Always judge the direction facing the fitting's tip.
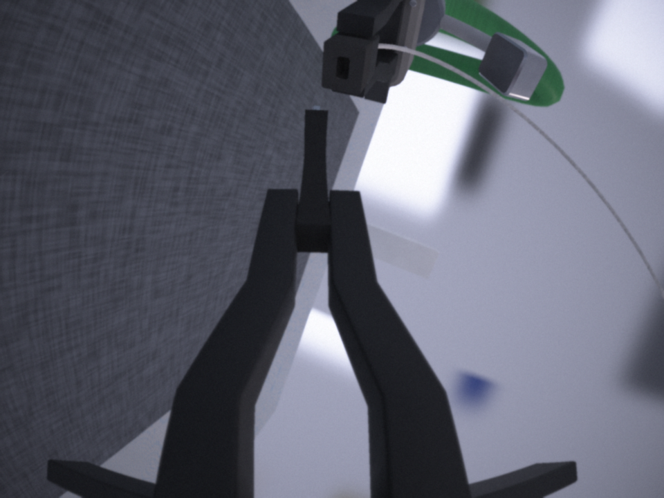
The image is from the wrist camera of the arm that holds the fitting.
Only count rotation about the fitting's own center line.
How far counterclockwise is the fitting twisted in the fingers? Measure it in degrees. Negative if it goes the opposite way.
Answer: +1
